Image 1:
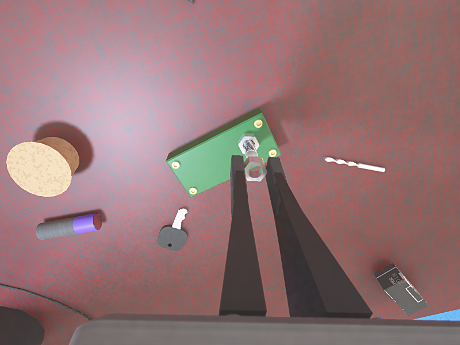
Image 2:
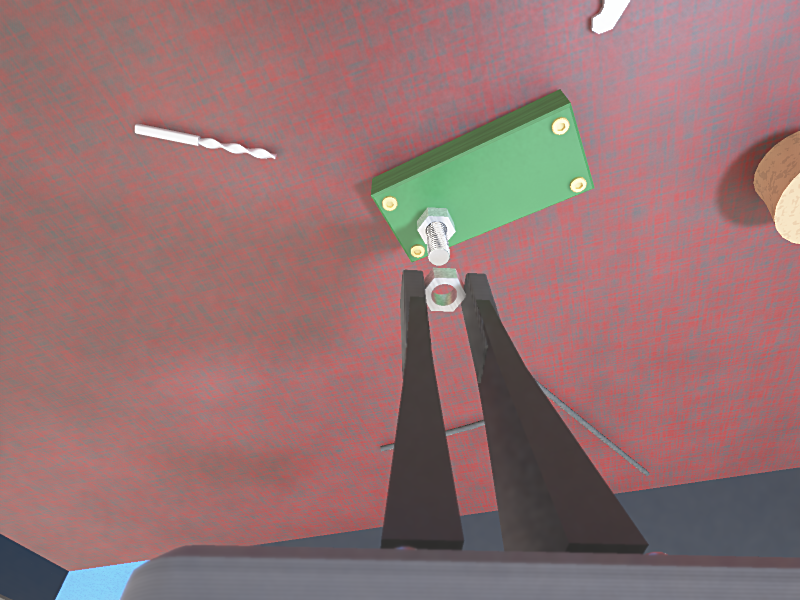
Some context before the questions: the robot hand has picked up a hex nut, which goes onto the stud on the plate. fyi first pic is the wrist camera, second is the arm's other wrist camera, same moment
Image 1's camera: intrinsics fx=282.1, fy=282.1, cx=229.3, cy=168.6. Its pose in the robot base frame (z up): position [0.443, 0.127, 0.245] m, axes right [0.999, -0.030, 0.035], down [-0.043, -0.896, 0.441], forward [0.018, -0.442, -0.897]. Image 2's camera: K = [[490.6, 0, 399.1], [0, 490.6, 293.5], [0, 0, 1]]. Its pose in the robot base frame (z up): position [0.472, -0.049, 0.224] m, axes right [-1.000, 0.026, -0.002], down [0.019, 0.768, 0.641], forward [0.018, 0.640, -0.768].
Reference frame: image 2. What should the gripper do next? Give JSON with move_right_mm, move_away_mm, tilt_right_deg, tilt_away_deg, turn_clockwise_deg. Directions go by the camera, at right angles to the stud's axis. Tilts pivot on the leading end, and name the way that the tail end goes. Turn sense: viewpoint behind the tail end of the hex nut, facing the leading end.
{"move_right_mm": -0.1, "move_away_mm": -0.2, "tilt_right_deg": -2, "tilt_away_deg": 7, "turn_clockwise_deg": 0}
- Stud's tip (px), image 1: [251, 155]
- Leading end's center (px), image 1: [254, 165]
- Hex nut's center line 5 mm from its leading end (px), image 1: [254, 170]
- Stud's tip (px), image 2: [439, 257]
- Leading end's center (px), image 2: [442, 284]
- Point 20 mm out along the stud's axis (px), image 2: [442, 292]
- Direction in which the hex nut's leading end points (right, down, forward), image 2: [-0.02, -0.54, 0.84]
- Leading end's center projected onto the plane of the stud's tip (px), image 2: [439, 257]
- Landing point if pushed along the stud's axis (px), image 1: [251, 155]
